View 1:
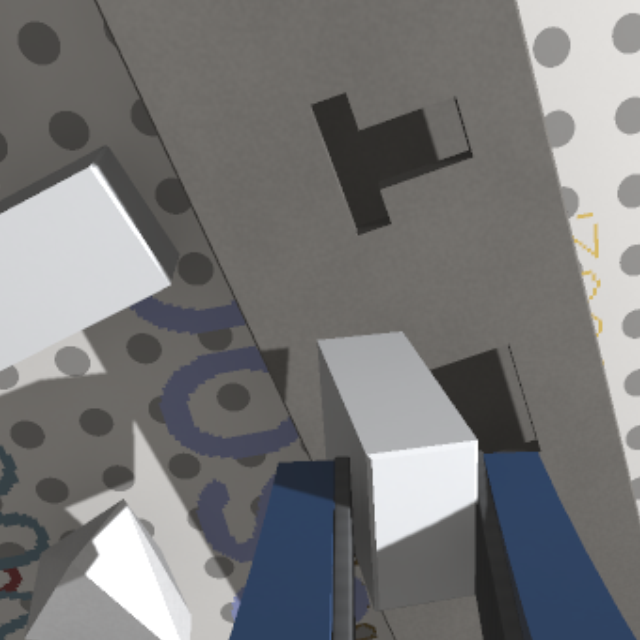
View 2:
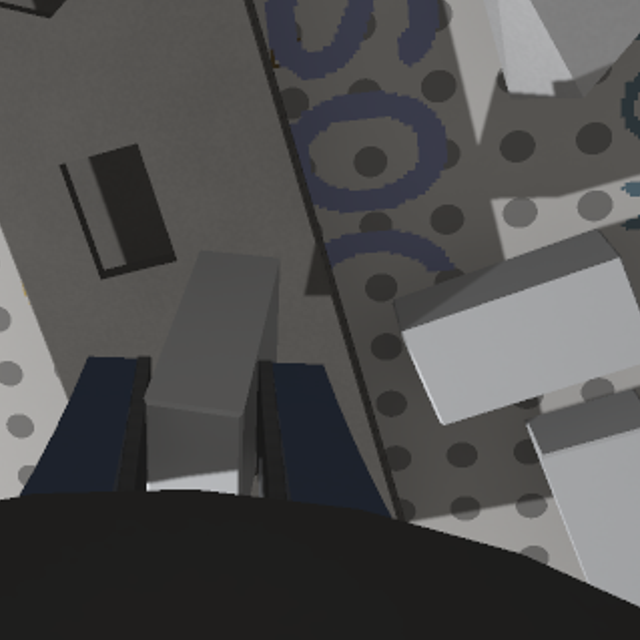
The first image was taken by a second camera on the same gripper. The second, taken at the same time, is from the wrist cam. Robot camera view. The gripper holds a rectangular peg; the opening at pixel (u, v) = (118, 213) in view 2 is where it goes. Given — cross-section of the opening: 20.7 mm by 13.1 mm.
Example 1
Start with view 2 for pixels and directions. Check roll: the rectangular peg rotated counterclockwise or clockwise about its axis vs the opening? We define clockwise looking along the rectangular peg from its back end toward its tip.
clockwise
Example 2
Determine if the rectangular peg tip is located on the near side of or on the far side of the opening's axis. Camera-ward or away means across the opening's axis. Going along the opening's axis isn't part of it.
far side
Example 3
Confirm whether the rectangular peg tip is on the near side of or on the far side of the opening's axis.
far side
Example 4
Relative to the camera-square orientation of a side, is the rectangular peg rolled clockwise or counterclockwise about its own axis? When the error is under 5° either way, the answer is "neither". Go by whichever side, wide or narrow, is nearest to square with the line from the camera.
counterclockwise
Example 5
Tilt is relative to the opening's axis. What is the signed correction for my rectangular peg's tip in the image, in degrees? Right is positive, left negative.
-7°
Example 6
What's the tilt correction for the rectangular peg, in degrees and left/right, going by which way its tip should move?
7° left
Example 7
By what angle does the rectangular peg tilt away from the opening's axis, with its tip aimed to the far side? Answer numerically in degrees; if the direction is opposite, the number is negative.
-7
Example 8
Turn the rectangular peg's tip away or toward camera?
away
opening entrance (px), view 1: (485, 412)
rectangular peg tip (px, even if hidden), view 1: (363, 399)
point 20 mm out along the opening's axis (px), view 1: (510, 484)
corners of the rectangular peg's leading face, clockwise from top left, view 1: (320, 341), (398, 333), (402, 453), (329, 463)
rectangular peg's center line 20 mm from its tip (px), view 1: (393, 464)
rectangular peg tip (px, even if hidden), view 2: (239, 308)
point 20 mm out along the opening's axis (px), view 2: (99, 267)
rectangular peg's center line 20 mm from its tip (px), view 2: (216, 390)
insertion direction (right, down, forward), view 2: [0.14, -0.32, 0.94]
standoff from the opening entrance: 11.3 mm
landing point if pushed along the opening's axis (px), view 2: (240, 275)
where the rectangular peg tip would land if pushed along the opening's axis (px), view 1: (358, 363)
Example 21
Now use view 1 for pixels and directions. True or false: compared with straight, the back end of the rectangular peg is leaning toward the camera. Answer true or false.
true
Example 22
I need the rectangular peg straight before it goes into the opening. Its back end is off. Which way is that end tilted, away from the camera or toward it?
Toward the camera.
